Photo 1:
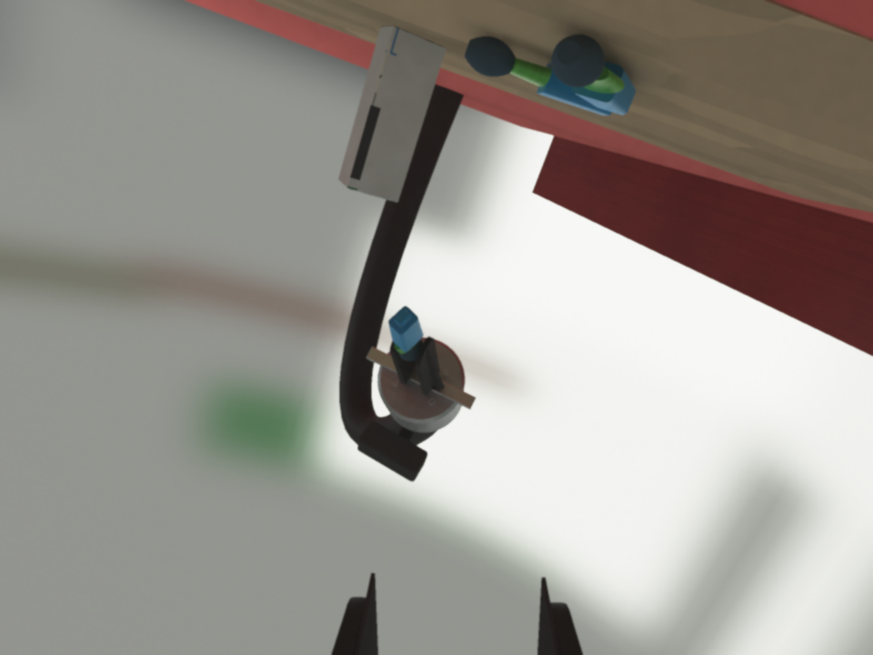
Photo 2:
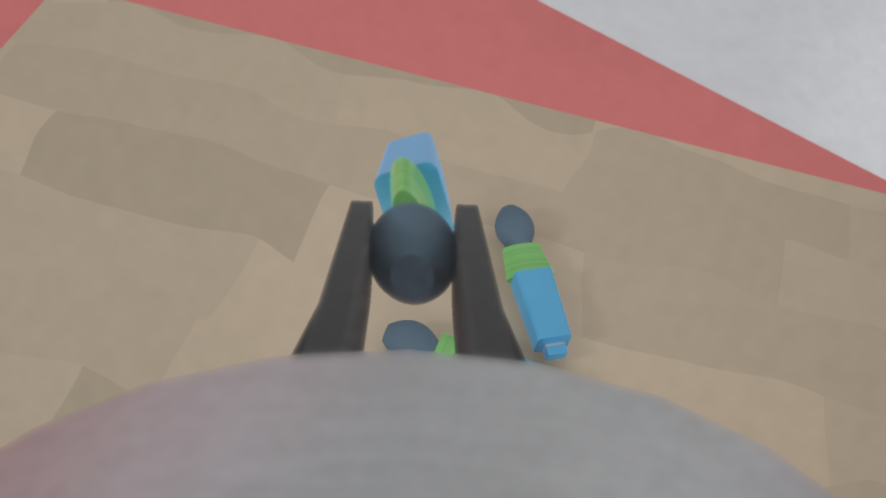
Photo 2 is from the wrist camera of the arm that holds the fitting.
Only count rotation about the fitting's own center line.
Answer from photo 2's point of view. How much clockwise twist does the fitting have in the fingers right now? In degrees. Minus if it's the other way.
-18

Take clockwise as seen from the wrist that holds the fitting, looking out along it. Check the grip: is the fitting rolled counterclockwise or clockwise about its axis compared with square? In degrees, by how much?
18° counterclockwise

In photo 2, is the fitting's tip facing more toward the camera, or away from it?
away

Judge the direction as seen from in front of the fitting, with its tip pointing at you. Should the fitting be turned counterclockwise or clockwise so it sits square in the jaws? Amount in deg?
18° counterclockwise

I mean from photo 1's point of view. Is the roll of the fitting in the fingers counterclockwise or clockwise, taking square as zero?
clockwise
